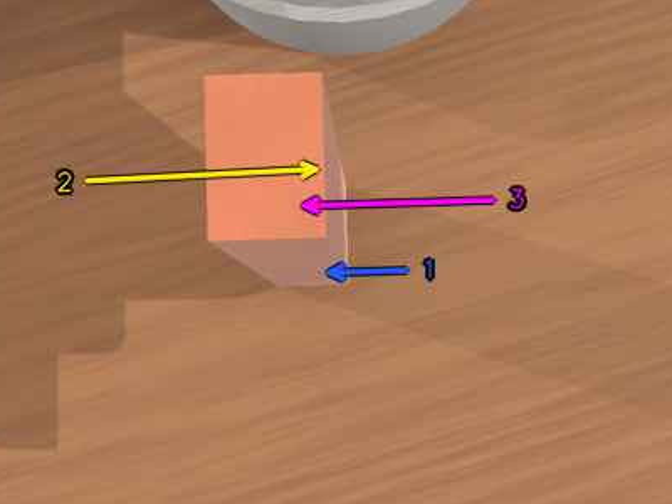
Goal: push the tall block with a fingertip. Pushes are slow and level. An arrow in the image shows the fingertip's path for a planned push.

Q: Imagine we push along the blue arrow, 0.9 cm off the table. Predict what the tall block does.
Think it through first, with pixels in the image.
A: The push goes from (405, 270) to (329, 272).
In the image, it goes mostly left.
The center of mass is at (294, 205). Projected to the push's height, it's at (310, 232).
The push's line passes below the center of mass.
Pushing left, below the center of mass, turns it clockwise.
Answer: It slides, and turns clockwise by about 15° (seen from above).
